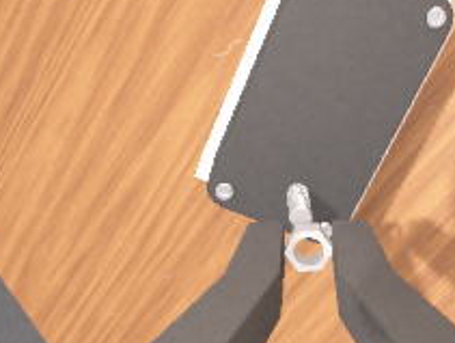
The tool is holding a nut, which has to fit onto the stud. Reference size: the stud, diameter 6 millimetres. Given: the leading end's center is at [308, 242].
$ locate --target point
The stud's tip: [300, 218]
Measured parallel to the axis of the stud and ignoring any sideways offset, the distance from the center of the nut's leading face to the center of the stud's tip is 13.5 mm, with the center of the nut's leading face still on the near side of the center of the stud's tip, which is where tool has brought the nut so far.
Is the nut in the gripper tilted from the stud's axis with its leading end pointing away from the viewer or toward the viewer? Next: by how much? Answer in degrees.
Can't tell exactly from this view: somewhere between 4° toward and 24° away. A closer look or another angle would help.

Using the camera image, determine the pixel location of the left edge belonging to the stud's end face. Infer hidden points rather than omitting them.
[289, 219]

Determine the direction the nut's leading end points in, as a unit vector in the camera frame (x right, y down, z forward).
[-0.02, -0.31, 0.95]

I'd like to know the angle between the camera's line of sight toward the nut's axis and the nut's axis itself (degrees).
23

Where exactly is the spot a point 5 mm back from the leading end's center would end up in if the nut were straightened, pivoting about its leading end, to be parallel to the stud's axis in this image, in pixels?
[310, 252]

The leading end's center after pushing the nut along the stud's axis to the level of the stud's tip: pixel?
[305, 218]
